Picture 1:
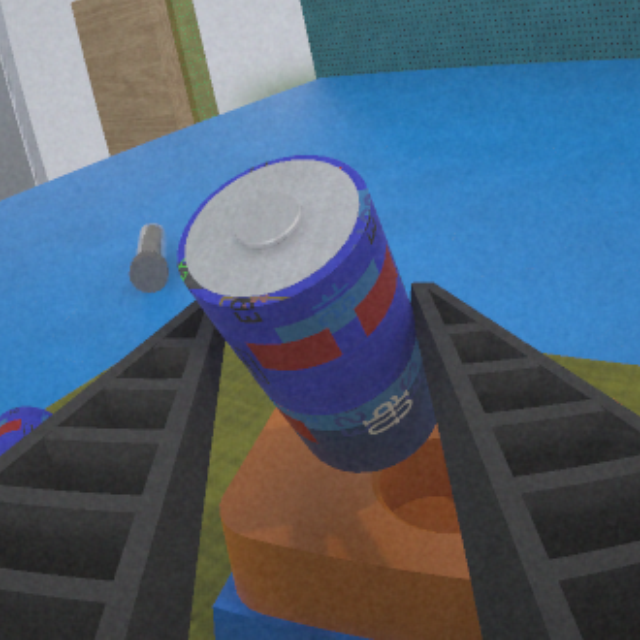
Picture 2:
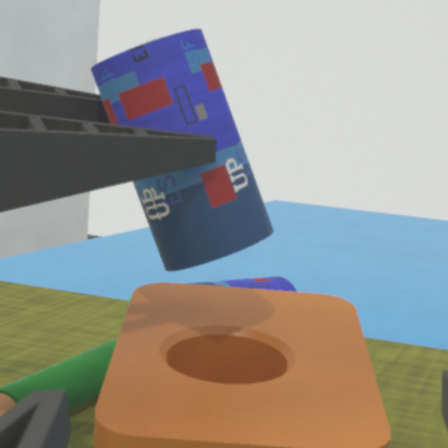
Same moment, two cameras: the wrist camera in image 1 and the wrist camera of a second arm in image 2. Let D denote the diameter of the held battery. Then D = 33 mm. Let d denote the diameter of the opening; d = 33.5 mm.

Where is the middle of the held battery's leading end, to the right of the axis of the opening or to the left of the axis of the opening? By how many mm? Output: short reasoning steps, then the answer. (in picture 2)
Tip at [219, 251], opening at [227, 352]
Gap along the axis ≈ 22.9 mm
Pushed straight in, it lands at [214, 324]
Its miss has a component of 14.6 px to the left
Scale that way ≈ 3.53 px/mm
Offset = 14.6 / 3.53 = 4.1 mm
So: 4.1 mm left
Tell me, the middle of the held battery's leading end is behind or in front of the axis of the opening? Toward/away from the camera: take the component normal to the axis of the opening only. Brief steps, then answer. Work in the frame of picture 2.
Picture 2: tip at [219, 251], opening at [227, 352]
Picture 1: tip at [369, 406], opening at [447, 476]
Let g be the gap along the axis, d the offset away from picture 2's camera, and s the offset to the right in picture 2
s ≈ -4.1 mm
In picture 2 it looks 28.6 mm out along the axis: 0.91 g + 0.42 d = 28.6
In picture 1 it looks -19.0 mm across the axis (right is positive): -1.0 d + 0.07 s = -19.0
Solving: g = 22.8 mm, d = 18.7 mm
So: behind
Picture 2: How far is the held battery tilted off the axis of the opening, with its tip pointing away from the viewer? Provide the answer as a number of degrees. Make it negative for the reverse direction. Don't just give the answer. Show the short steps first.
If it were straight, the held battery would be seen about 71° from end-on
It's seen about 82° from end-on
Its tail end leans 82 - 71 = 11° away from the viewer, so its tip points toward the viewer
So: -11
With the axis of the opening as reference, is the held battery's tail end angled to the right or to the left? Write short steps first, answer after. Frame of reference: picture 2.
Tip at [219, 251]
50 mm back along its center line: [159, 85]
If it were straight, that would be at [232, 77]
The difference has a component of 73.5 px to the left
At about 3.63 px/mm, that's 73.5 / 3.63 = 20.2 mm
Its tail end leans asin(20.2 / 50) = 24° that way, so its tip points to the right
So: left
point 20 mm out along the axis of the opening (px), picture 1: [453, 415]
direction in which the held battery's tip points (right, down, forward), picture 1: [0.34, 0.73, 0.60]
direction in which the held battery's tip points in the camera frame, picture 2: [0.34, 0.94, 0.10]
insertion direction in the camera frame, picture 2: [-0.07, 0.96, 0.29]
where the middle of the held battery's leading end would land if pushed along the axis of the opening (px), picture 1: [369, 477]
